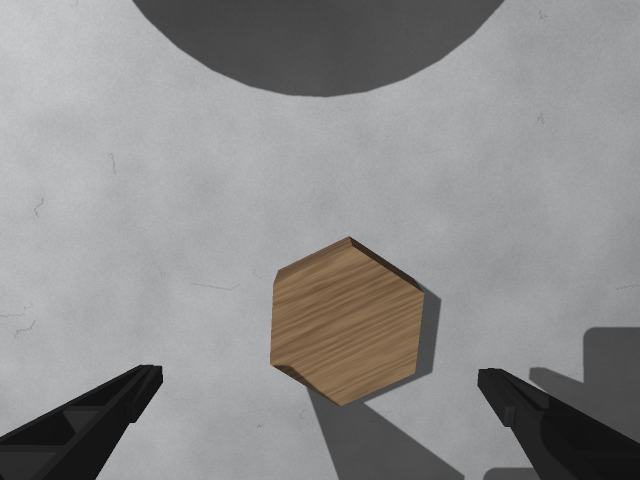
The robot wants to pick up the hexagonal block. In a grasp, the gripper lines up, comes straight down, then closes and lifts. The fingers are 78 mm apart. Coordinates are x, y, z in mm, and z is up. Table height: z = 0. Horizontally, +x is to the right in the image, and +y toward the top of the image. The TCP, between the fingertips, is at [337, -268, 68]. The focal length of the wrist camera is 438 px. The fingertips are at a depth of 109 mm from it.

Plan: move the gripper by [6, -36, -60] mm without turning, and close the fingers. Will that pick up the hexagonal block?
No

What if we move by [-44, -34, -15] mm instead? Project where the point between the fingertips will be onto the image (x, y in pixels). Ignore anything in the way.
[172, 453]

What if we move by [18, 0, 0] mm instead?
[391, 375]

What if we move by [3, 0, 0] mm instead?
[334, 375]

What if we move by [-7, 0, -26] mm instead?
[297, 332]

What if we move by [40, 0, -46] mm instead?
[436, 309]
